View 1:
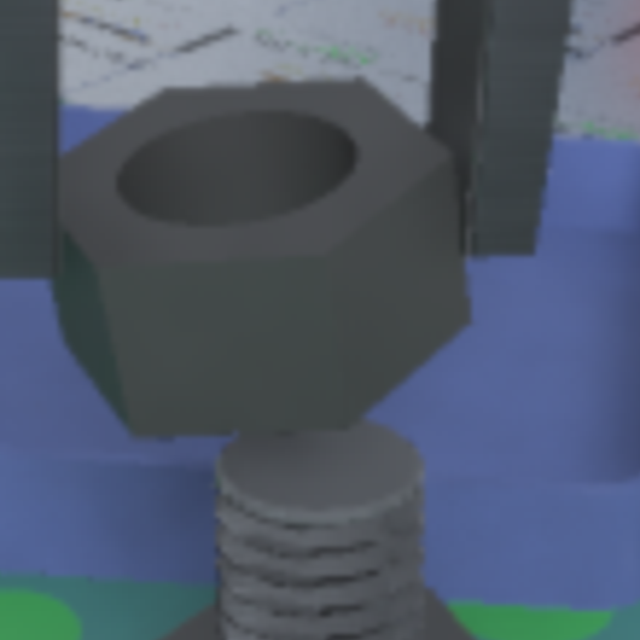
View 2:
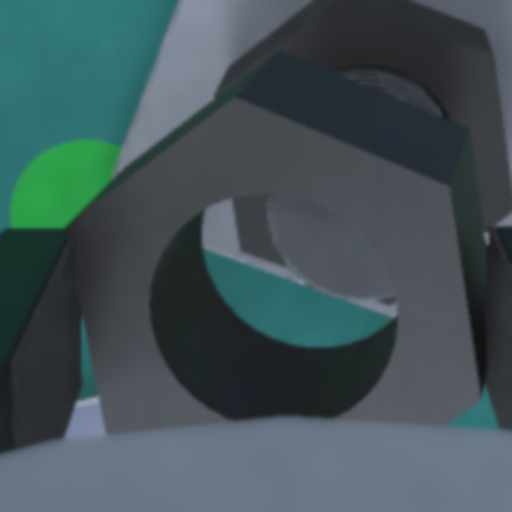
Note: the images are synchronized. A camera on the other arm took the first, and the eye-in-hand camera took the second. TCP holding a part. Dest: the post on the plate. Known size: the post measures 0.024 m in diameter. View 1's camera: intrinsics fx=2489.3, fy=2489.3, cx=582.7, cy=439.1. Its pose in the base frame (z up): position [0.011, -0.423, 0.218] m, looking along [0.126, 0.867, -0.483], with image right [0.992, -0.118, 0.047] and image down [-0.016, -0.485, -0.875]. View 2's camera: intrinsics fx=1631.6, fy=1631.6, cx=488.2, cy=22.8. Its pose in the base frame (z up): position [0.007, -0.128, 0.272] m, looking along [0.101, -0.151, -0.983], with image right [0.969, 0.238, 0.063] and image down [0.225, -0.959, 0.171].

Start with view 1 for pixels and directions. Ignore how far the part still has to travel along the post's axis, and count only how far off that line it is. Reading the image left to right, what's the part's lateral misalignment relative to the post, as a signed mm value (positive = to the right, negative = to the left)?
-5.6 mm

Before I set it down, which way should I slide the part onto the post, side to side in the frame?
Right
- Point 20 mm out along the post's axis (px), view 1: [319, 297]
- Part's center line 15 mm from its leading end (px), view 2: [284, 293]
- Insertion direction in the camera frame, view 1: [-0.05, 0.87, 0.48]
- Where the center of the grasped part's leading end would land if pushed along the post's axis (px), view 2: [318, 202]
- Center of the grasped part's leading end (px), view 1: [267, 334]

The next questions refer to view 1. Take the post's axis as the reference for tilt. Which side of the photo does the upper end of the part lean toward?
The left.

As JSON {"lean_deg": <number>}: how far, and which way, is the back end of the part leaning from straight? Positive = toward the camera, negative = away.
{"lean_deg": 5}

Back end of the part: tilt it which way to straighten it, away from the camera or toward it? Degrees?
Away from the camera, 5°
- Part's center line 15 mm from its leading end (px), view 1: [245, 212]
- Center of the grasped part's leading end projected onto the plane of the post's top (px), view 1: [269, 462]
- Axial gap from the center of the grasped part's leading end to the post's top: 15.7 mm
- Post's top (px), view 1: [320, 460]
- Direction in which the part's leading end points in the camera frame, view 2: [0.09, -0.21, 0.97]

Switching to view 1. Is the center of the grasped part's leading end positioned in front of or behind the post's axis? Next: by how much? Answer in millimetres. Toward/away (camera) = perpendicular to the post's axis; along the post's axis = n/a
0.2 mm in front

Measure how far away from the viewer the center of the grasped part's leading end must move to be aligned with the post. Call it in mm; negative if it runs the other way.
+0.2
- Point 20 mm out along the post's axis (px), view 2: [361, 263]
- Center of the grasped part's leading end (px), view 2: [312, 242]
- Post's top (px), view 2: [364, 211]
